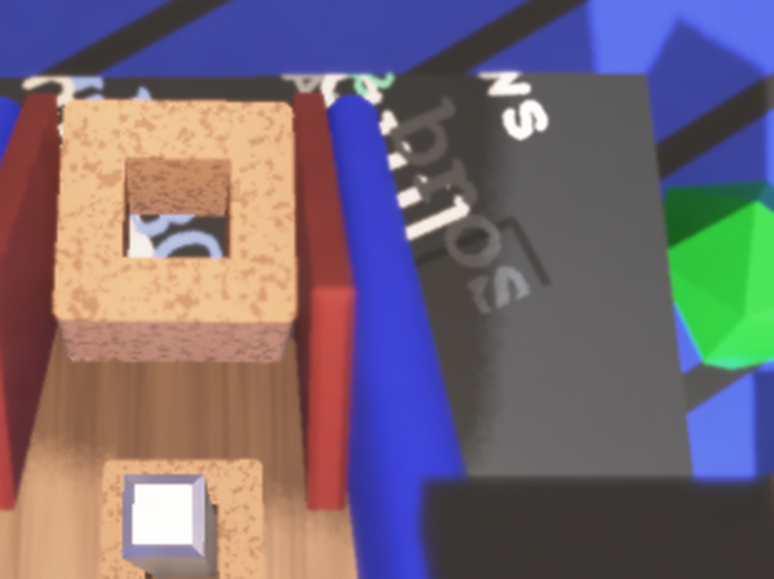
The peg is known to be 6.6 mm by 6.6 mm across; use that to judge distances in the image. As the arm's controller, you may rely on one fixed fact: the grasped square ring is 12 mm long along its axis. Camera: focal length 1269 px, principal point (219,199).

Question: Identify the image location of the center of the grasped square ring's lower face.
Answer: (176,259)
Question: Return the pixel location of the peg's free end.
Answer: (162,514)
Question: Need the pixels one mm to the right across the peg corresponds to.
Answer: 12.6
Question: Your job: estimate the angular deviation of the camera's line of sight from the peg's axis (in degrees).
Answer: 6°
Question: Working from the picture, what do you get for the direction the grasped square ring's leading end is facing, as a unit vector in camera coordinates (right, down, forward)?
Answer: [-0.03, 0.37, 0.93]
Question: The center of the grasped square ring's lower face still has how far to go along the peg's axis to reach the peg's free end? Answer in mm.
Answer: Hard to tell when looking along the axis: roughly 0 to 11 mm. A look from the side would help.
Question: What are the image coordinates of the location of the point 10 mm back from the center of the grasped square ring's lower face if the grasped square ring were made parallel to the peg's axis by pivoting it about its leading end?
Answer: (170,222)
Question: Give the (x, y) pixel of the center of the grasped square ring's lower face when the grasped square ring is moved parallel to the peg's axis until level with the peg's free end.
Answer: (179,274)
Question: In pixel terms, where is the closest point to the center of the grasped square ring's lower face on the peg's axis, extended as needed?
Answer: (158,509)
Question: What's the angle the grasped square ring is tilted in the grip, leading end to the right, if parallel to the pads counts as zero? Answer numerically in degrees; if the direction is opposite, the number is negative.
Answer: -3
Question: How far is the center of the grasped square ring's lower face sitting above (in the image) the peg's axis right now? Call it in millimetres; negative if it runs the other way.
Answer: +19.7
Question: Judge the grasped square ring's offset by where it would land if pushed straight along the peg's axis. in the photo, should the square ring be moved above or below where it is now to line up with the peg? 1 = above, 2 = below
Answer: 2
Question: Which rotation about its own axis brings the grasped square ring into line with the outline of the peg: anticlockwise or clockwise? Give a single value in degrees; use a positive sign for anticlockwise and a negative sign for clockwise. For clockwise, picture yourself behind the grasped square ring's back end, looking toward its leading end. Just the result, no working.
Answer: 0
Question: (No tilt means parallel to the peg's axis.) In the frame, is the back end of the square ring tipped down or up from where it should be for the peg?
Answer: up
